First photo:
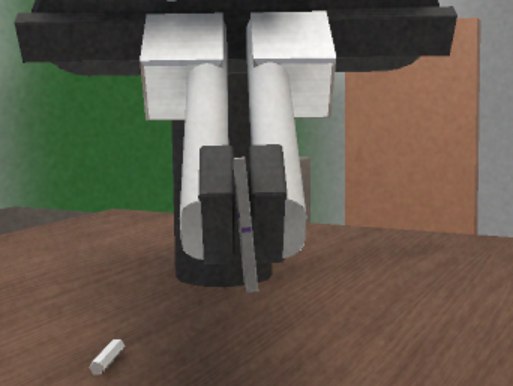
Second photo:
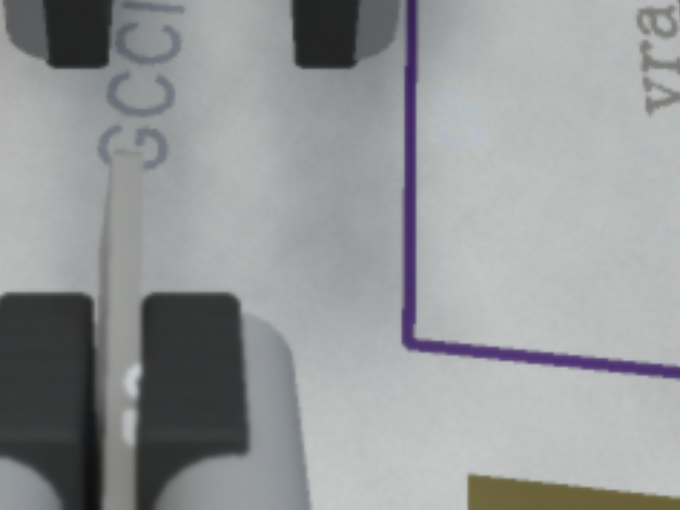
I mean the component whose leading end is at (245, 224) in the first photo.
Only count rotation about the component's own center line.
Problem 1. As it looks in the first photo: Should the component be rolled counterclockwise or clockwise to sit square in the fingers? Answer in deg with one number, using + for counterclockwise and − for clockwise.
-4.7
